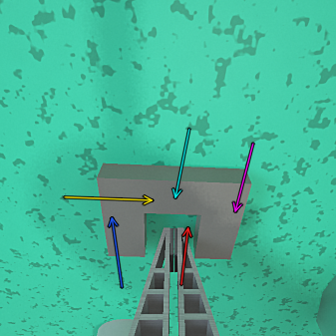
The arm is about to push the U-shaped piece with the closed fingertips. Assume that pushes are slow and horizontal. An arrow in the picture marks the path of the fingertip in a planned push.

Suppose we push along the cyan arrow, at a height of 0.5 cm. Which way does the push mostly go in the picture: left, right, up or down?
down

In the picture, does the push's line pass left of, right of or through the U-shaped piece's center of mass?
Through it

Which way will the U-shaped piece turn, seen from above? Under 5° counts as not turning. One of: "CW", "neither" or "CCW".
neither
